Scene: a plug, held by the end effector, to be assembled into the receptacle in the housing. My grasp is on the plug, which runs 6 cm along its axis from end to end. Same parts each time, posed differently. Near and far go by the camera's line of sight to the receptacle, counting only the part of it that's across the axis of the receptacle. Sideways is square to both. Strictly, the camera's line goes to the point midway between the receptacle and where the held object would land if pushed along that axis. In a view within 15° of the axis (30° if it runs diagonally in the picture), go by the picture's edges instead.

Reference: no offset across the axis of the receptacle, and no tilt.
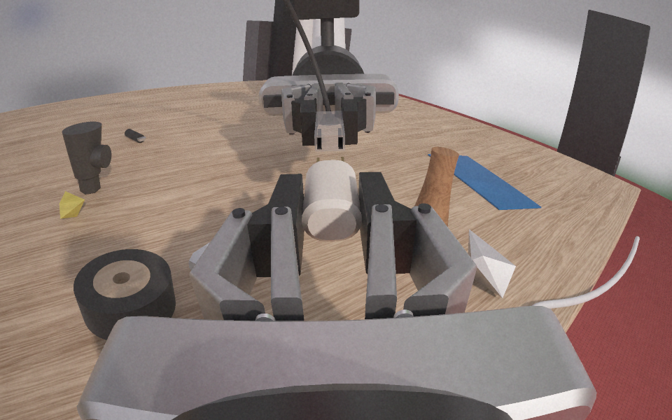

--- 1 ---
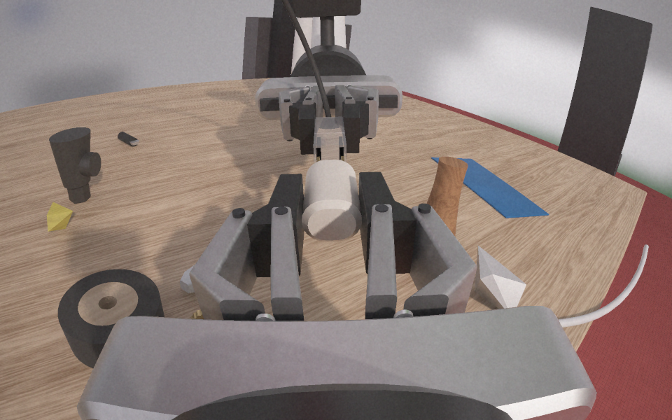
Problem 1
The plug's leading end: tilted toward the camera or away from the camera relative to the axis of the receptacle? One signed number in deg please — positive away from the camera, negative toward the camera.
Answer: 0
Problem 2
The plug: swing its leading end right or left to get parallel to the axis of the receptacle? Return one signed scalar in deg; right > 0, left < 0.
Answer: 0
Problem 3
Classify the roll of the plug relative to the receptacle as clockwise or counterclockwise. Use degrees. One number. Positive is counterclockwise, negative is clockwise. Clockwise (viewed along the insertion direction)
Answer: 0
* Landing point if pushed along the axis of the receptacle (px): (330, 153)
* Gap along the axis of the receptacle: 10.0 mm

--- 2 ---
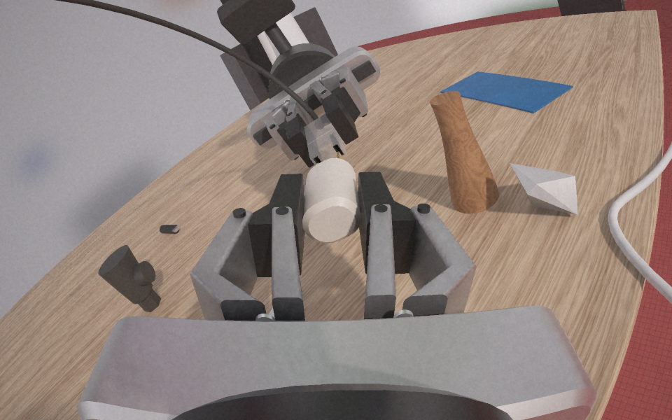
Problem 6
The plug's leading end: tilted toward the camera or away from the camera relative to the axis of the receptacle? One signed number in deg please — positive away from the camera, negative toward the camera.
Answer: 3
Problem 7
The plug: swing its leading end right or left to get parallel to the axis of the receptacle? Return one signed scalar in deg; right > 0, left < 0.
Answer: -6
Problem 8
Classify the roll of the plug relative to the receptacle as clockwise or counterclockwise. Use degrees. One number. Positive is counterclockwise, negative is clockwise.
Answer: -1
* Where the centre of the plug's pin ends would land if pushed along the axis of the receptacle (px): (328, 156)
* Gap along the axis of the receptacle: 7.6 mm

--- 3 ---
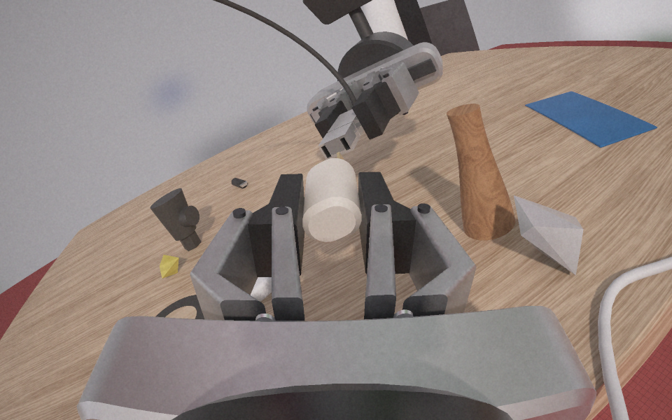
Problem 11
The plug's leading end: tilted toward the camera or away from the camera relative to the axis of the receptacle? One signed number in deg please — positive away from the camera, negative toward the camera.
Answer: 11
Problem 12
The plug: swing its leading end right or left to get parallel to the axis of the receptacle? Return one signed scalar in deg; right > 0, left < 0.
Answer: 12
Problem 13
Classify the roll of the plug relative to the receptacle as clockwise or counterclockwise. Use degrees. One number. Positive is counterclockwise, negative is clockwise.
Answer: -1
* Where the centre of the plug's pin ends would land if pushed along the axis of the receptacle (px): (337, 150)
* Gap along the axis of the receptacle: 14.5 mm
